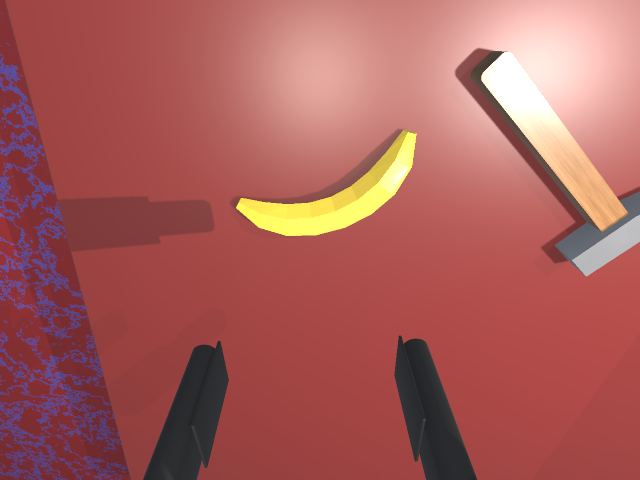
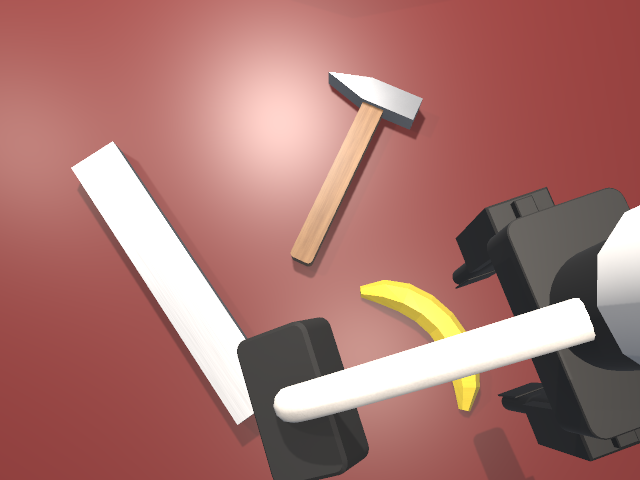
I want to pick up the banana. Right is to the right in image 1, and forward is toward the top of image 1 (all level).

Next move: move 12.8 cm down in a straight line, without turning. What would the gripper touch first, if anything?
The banana
